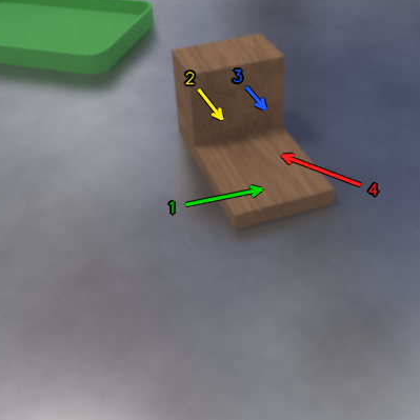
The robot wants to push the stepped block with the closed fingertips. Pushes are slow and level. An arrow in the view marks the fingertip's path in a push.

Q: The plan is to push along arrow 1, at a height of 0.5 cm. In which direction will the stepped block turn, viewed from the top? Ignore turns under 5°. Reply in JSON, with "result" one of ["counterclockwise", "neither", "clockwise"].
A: {"result": "counterclockwise"}
